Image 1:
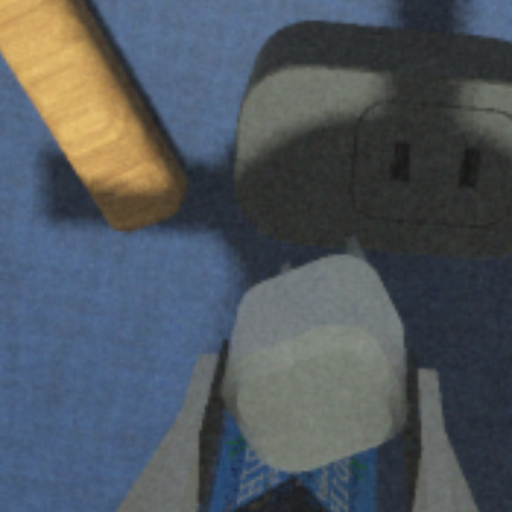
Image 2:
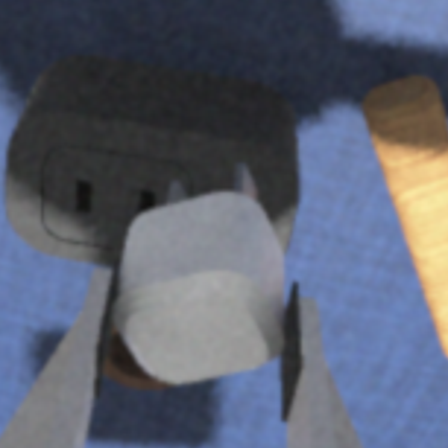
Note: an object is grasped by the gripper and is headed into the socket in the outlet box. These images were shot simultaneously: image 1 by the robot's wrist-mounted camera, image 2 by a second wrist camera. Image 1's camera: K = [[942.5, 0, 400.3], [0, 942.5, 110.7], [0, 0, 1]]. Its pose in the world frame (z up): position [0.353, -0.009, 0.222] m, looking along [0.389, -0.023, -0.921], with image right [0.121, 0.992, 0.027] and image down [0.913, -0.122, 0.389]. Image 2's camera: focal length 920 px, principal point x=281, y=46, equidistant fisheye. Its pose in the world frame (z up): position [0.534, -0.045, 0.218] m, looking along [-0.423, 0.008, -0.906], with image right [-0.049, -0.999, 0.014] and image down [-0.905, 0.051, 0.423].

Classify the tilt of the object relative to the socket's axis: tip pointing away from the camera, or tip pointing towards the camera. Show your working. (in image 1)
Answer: If it were straight, the object would be seen about 32° from end-on
It's seen about 30° from end-on
Its rear end leans 32 - 30 = 2° towards the camera, so its tip points away from the camera
Answer: Away
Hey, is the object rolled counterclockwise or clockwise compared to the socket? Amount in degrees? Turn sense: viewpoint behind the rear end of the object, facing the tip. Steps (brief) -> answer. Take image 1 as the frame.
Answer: Across its tip, its midline runs from x=289, y=278 to x=362, y=249
Matched to the socket, that would run from x=285, y=261 to x=365, y=266
So it's rolled about 29° counterclockwise
Answer: Counterclockwise, 29 degrees
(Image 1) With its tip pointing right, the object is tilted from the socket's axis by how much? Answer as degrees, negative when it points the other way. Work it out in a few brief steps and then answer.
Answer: Tip at x=325, y=263
30 mm back along its center line: x=318, y=366
If it were straight, that would be at x=316, y=373
The difference has a component of 2.4 px right
At about 6.78 px/mm, that's 2.4 / 6.78 = 0.4 mm
Its rear end leans asin(0.4 / 30) = 1° that way, so its tip points left
Answer: -1
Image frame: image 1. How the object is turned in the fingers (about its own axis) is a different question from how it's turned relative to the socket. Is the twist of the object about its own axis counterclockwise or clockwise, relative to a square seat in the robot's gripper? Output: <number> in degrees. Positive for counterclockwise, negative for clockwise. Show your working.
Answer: Across its tip, its midline runs from x=289, y=278 to x=362, y=249
Square in the fingers, that would run from x=285, y=261 to x=365, y=266
So it's rolled about 29° counterclockwise
Answer: 29
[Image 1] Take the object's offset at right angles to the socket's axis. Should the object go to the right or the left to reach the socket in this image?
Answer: The right
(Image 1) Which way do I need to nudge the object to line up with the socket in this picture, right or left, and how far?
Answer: Right, 20.1 mm
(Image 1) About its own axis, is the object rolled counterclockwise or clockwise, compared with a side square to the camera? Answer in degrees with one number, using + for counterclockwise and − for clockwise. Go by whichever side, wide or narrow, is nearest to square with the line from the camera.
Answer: 28
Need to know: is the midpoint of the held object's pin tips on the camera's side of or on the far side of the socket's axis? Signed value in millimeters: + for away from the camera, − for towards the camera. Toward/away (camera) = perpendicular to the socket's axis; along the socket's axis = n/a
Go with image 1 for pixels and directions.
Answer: 13.4
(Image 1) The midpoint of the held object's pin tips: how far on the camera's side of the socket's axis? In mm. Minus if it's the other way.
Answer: -13.4
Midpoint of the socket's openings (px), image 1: x=435, y=165
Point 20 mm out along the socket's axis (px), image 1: x=443, y=220
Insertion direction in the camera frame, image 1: [-0.03, -0.39, 0.92]
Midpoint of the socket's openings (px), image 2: x=115, y=202
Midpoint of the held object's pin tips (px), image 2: x=213, y=184
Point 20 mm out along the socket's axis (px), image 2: x=100, y=264
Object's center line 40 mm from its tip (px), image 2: x=197, y=340
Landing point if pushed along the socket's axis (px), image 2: x=216, y=152
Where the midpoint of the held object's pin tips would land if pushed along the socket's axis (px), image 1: x=328, y=231
